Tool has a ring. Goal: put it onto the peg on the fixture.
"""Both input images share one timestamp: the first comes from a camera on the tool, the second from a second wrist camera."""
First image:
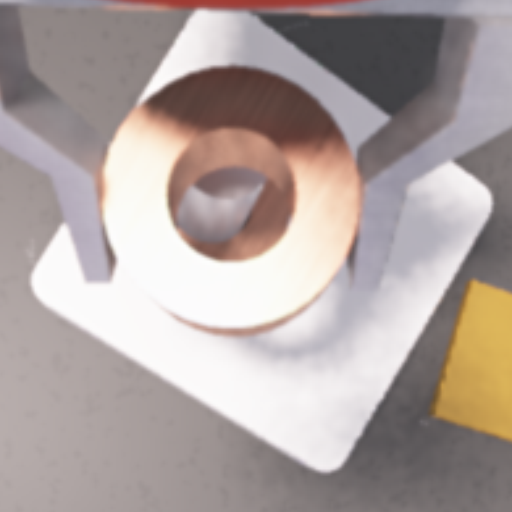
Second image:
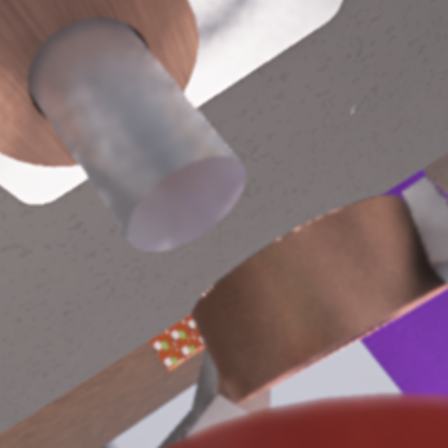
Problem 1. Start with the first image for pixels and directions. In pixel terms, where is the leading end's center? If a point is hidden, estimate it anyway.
(234, 225)

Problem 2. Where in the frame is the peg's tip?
(224, 148)

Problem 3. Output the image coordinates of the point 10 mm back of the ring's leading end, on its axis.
(232, 209)

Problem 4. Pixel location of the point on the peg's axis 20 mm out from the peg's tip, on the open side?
(237, 105)

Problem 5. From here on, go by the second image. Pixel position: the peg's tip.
(190, 206)

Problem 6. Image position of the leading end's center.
(299, 263)

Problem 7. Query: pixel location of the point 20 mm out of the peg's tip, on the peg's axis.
(262, 303)

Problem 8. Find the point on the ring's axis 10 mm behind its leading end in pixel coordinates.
(325, 309)

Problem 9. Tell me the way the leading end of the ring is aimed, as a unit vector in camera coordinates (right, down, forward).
[-0.48, -0.85, 0.24]

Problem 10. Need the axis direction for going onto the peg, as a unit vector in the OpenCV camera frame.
[-0.59, -0.75, 0.31]

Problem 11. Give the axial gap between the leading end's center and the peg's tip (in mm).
13

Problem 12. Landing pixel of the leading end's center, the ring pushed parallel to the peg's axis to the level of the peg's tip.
(258, 212)

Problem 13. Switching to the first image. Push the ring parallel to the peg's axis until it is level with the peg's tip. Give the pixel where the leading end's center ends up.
(226, 243)

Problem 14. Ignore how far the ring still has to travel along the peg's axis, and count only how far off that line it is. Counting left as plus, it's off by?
-7 mm

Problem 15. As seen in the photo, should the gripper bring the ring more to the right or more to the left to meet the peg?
It should bring it more to the left.

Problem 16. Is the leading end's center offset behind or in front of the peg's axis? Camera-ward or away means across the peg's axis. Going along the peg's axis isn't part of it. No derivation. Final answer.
In front

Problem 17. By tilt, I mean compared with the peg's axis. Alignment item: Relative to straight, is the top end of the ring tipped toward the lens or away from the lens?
The top end is tipped 3° toward the lens.

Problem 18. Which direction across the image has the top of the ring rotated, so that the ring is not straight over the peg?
Left

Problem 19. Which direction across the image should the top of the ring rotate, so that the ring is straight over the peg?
Right

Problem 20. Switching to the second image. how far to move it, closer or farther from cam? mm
closer, 18 mm

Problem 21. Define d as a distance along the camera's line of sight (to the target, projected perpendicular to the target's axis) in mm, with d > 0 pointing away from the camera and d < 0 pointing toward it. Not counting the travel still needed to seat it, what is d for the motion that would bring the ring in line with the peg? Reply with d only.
-18
